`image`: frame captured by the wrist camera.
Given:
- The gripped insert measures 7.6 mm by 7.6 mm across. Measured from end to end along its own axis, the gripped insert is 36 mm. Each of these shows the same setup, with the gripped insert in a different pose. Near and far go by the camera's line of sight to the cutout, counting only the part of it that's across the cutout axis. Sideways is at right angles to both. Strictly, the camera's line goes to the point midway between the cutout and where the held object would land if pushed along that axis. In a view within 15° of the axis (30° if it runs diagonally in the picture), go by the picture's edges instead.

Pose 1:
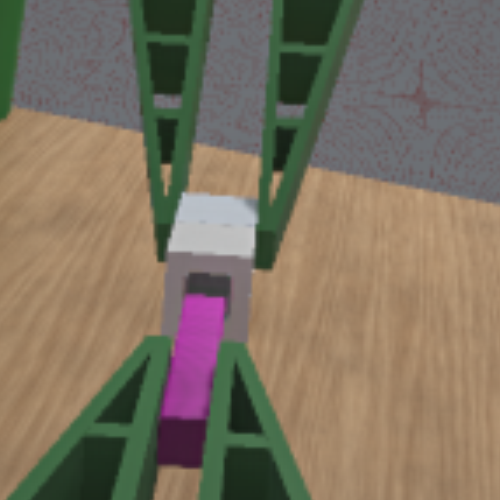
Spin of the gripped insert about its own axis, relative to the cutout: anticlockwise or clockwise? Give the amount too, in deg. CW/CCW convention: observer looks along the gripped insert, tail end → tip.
0 degrees
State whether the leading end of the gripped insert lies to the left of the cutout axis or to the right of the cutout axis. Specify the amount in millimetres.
0.0 mm
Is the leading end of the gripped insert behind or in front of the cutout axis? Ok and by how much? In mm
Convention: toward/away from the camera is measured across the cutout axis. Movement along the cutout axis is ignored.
0.0 mm
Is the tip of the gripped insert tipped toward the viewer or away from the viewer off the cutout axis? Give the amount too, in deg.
0 degrees
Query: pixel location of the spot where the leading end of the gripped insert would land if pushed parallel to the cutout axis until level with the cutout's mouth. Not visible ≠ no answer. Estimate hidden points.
[207, 296]

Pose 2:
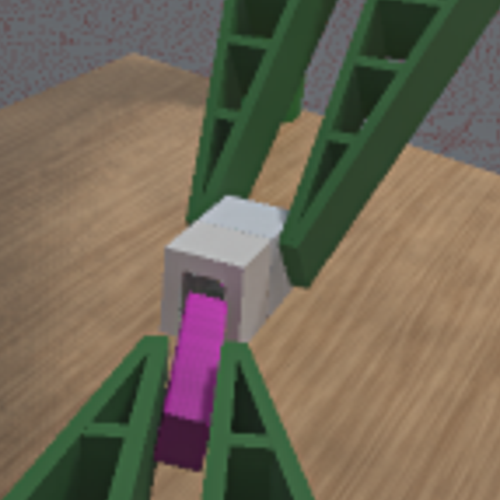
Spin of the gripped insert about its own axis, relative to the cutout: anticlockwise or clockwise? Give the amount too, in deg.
Clockwise, 10 degrees
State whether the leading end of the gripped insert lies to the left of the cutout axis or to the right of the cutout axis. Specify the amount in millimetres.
Right, 2.3 mm
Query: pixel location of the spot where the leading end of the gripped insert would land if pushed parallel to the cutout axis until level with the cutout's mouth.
[213, 305]

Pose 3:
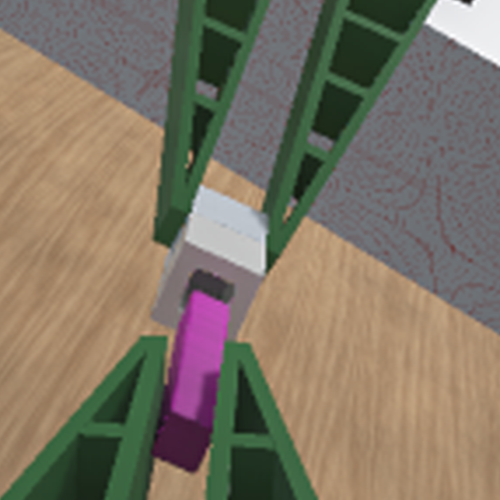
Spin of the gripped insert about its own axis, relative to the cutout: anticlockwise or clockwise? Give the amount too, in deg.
0 degrees
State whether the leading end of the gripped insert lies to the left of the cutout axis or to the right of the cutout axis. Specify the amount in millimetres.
0.0 mm
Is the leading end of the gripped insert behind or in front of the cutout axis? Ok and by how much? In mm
0.0 mm
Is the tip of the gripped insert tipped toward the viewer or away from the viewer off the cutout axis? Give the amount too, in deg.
0 degrees
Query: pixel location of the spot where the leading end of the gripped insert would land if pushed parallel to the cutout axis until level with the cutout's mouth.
[206, 297]

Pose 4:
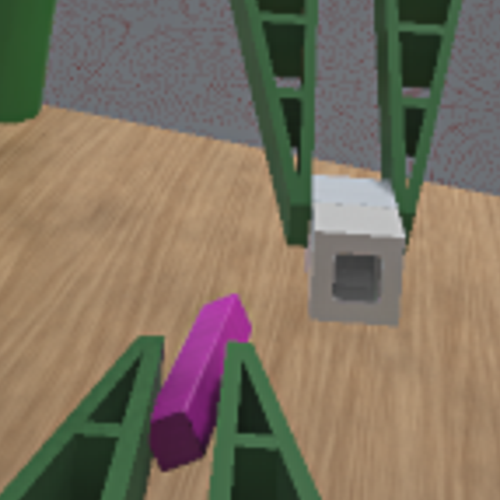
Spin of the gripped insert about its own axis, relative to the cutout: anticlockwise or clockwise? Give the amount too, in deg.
Anticlockwise, 29 degrees
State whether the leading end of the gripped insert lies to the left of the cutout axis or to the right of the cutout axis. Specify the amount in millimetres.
Left, 23.9 mm
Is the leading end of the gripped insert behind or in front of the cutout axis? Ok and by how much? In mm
Behind, 6.7 mm
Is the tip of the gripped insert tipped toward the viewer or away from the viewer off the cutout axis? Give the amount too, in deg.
0 degrees
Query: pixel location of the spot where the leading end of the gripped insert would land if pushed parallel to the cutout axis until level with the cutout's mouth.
[227, 315]

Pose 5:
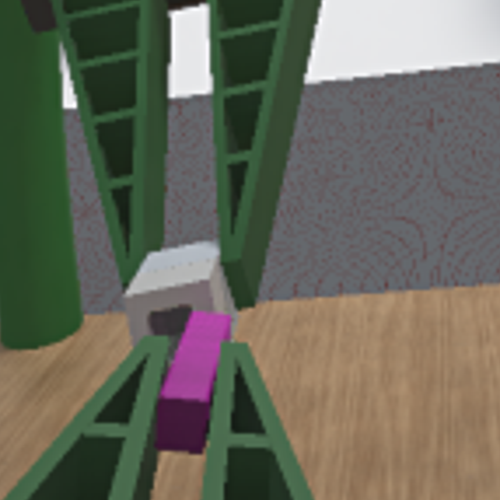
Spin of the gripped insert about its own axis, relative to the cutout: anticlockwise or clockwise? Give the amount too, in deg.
Clockwise, 16 degrees
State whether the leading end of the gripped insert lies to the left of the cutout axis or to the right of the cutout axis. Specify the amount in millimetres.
Right, 6.3 mm
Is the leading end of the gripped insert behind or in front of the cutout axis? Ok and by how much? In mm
In front, 3.8 mm
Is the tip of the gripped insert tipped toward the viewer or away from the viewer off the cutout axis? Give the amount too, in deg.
0 degrees
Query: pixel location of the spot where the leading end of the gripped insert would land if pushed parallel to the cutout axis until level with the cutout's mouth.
[212, 325]

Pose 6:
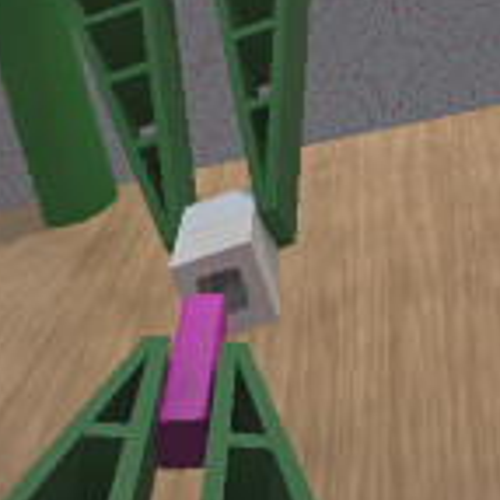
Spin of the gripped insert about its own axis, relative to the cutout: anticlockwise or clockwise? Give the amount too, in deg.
Clockwise, 15 degrees
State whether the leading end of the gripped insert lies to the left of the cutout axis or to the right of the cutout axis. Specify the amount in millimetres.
Left, 2.8 mm
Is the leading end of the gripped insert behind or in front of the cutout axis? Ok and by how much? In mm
In front, 0.7 mm
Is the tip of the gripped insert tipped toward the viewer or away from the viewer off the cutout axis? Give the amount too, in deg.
Toward, 1 degree
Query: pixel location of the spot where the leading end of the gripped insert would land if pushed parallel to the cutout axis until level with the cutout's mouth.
[210, 288]

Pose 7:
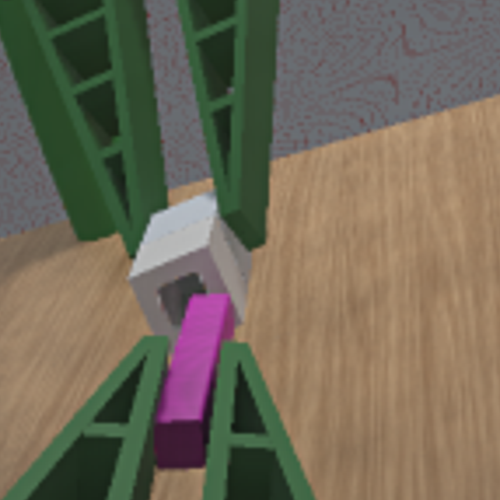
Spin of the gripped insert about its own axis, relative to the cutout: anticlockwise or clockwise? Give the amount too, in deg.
Clockwise, 18 degrees
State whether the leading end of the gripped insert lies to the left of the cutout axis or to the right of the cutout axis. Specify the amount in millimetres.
Right, 5.5 mm
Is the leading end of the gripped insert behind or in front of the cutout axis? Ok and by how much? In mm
In front, 1.7 mm
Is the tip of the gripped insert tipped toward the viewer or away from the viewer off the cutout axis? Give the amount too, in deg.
Toward, 1 degree
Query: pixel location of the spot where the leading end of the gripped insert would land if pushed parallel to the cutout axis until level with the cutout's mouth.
[215, 300]

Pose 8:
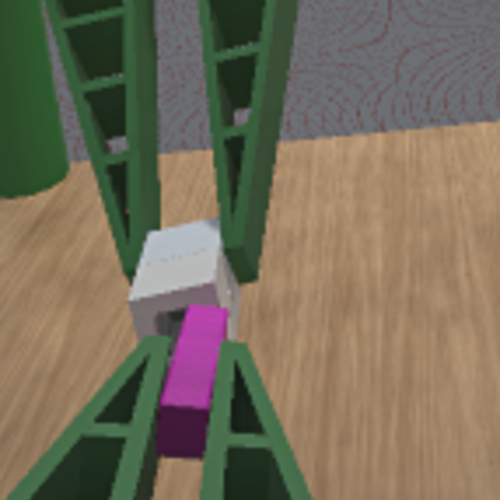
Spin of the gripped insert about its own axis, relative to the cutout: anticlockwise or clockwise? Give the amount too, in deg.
Clockwise, 17 degrees
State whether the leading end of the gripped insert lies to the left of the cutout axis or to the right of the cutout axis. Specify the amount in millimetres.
Right, 4.5 mm
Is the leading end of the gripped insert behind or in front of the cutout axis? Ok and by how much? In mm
In front, 4.0 mm
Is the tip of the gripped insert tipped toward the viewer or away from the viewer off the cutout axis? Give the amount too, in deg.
Away, 6 degrees
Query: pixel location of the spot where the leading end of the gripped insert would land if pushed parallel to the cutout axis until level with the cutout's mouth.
[208, 316]
